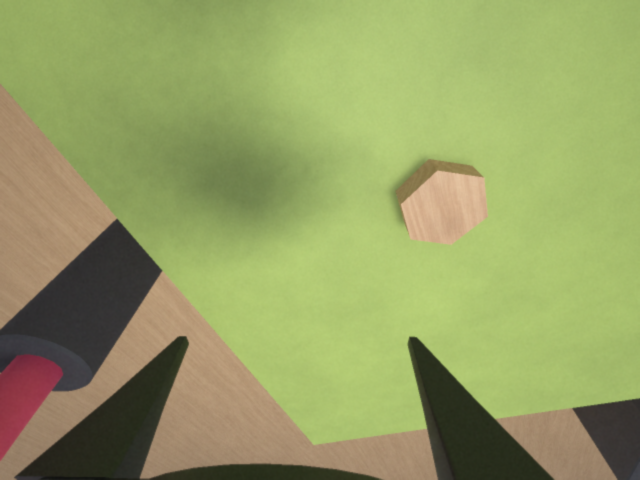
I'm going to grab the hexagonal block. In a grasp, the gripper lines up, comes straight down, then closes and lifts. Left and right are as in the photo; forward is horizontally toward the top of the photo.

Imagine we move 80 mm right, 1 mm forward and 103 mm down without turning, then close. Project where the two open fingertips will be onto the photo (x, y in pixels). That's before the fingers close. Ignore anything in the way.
[375, 201] and [501, 200]

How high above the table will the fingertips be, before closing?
10 mm

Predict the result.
It's held firmly, and lifts cleanly.

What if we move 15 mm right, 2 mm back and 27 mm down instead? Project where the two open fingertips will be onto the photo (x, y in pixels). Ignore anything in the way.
[246, 290] and [428, 290]

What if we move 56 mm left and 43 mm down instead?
[101, 260] and [266, 260]
